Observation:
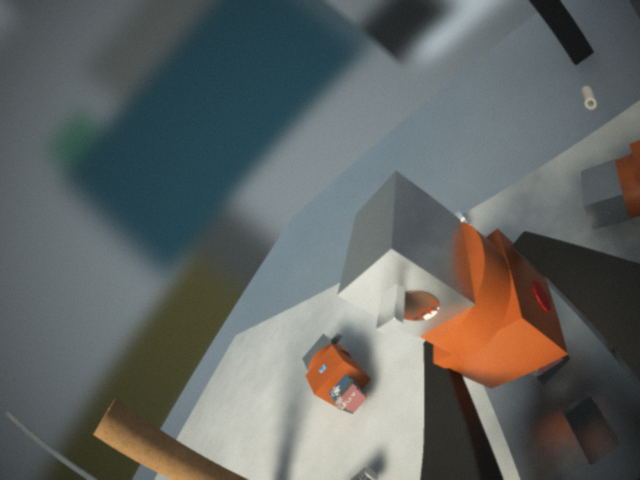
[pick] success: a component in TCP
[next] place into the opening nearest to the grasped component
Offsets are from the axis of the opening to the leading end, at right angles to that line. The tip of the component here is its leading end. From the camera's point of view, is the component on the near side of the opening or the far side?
The near side.

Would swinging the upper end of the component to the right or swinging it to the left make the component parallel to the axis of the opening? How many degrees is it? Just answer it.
10 deg right

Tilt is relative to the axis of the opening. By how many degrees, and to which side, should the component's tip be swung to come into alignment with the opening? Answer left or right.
10 degrees, left

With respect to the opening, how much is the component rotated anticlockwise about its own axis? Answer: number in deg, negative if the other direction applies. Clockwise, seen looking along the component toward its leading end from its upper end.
-21

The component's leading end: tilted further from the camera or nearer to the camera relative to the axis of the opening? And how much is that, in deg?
1 deg further

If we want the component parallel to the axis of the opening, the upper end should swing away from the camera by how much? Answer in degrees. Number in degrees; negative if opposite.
1

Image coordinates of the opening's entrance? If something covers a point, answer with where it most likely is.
[545, 355]

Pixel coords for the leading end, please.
[546, 349]

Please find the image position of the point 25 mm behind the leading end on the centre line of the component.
[518, 328]

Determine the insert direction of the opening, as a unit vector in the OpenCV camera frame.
[0.74, 0.64, 0.24]

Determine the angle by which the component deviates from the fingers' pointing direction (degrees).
90

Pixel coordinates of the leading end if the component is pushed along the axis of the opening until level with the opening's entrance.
[550, 354]

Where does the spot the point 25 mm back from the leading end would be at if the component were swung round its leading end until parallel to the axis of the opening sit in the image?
[526, 319]
